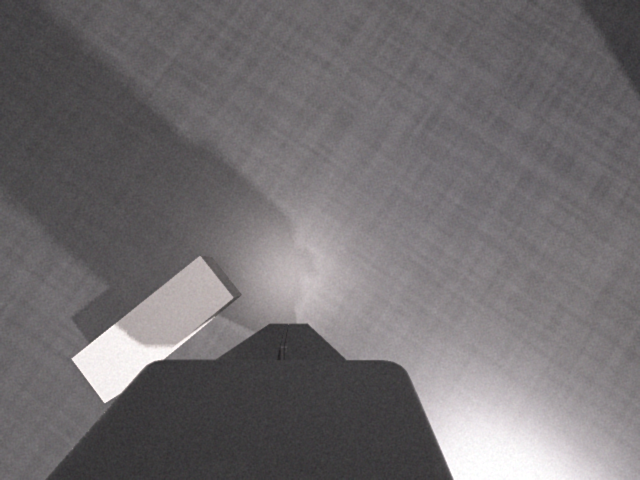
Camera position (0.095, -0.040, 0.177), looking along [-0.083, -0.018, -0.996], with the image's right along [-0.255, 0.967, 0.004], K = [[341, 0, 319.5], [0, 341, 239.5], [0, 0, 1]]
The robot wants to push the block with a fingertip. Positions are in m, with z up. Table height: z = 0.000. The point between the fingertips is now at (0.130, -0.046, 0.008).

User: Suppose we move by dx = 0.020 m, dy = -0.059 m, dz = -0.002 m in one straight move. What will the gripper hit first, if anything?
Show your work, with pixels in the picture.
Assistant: Path of the gripper's tip: (289, 336) to (161, 344)
Height above the table: 0.008 m to 0.007 m
After 0.033 m, a finger hits the block at (187, 334).
Answer: The block

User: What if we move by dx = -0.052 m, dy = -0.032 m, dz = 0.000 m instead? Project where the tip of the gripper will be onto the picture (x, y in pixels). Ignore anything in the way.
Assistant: (254, 216)

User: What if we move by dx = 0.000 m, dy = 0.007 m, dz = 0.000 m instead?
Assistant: (302, 340)
